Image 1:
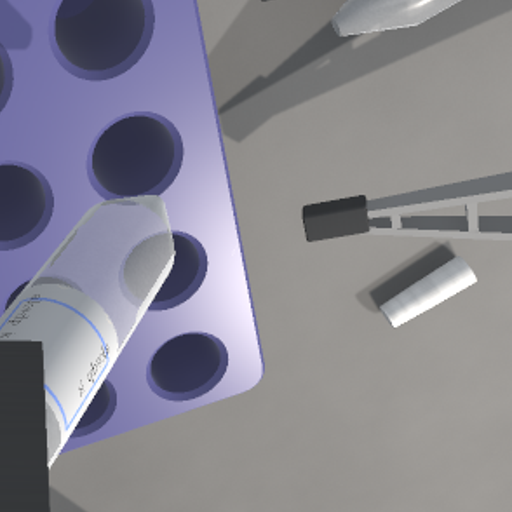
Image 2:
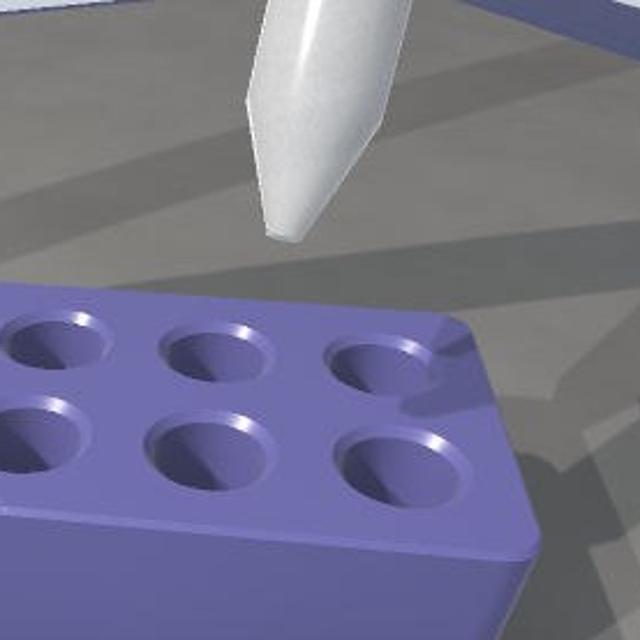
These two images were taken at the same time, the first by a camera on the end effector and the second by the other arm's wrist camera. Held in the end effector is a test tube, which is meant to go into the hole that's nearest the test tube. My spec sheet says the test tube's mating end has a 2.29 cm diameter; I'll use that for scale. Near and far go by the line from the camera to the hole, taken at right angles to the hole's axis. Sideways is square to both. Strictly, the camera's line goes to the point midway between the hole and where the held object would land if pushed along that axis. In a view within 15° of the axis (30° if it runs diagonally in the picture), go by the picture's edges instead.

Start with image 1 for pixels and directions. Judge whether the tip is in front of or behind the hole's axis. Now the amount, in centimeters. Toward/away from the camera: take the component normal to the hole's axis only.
In front, 0.93 cm

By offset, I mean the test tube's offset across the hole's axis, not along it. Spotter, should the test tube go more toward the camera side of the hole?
No

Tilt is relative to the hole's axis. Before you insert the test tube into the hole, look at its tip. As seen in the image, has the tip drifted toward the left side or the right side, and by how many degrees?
The right side, 28.6 degrees

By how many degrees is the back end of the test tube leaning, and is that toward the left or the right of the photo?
28.6°, toward the left.

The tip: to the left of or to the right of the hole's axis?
Left

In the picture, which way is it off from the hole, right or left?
left
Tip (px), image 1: (153, 205)
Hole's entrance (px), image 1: (135, 159)
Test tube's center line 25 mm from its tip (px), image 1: (117, 256)
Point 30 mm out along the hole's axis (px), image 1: (164, 206)
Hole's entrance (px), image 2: (210, 447)
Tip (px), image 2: (283, 238)
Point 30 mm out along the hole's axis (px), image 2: (226, 313)
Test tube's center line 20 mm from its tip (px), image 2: (312, 116)
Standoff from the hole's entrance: 4.25 cm
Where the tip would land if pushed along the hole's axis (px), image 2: (252, 438)
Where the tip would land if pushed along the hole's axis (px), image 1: (112, 138)

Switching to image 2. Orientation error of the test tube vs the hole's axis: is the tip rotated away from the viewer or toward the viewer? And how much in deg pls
Toward, 32.6°

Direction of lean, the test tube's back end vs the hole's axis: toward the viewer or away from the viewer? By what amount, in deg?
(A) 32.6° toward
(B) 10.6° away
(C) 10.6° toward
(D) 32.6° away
D
